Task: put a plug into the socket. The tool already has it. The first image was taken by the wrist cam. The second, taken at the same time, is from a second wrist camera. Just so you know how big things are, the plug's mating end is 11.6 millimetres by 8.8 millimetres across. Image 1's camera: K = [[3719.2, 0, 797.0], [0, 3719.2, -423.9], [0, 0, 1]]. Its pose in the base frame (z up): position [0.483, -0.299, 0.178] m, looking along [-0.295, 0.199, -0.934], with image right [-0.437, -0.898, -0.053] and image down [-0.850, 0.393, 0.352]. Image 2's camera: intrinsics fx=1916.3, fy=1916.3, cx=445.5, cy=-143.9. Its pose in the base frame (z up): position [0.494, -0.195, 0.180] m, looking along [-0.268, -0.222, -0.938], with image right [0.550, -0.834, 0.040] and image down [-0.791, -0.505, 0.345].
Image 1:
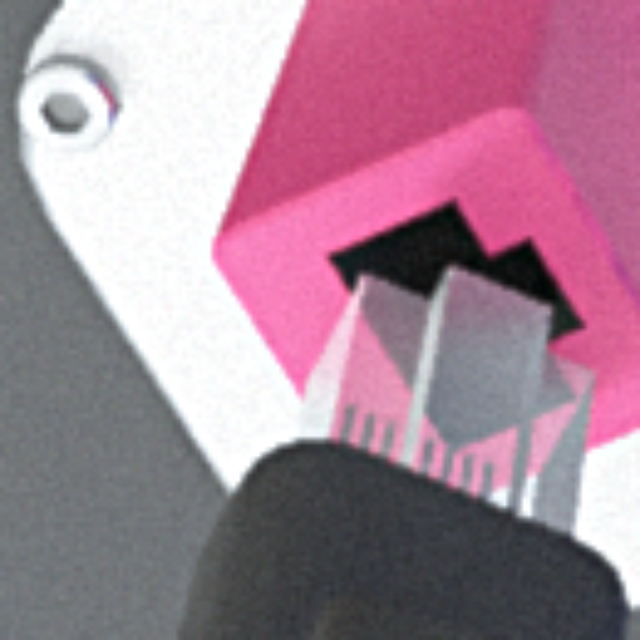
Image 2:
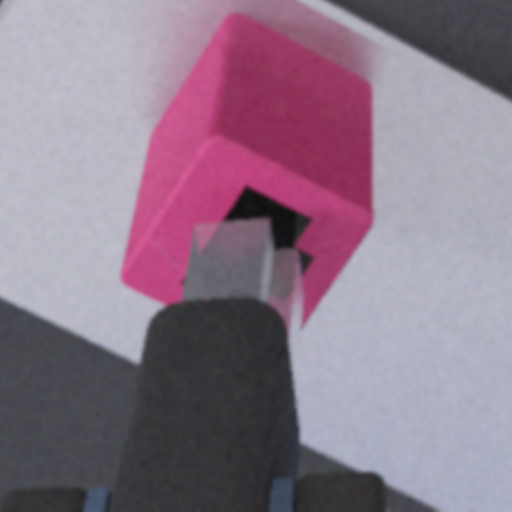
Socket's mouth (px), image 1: (452, 327)
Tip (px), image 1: (452, 374)
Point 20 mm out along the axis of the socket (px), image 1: (385, 588)
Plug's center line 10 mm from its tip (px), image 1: (427, 509)
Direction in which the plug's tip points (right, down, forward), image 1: [0.02, -0.39, 0.92]
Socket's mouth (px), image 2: (246, 251)
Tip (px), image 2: (239, 274)
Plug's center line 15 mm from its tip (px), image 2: (224, 382)
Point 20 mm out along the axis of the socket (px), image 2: (232, 384)
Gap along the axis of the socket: 2.7 mm
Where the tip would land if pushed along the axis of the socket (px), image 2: (241, 258)
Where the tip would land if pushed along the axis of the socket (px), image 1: (460, 342)

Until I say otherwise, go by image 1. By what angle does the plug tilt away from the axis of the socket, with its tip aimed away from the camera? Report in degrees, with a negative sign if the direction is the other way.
-2

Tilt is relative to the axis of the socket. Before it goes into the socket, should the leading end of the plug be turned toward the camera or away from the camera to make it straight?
away

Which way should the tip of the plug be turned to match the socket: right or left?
Right

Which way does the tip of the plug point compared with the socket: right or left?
Left

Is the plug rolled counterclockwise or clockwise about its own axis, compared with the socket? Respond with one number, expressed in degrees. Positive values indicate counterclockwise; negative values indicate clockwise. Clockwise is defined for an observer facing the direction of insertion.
36

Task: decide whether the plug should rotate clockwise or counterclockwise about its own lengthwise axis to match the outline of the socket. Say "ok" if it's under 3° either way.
Clockwise

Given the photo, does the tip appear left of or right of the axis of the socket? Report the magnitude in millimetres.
Right, 0.5 mm

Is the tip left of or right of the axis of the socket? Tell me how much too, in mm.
Right, 0.5 mm

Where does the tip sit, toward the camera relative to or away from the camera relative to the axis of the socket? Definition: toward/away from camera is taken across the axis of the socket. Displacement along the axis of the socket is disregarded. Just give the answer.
Away

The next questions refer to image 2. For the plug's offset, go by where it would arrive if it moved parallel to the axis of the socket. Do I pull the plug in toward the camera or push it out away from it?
Pull it in toward the camera, 0.7 mm.

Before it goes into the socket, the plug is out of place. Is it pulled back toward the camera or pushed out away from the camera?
Pushed out
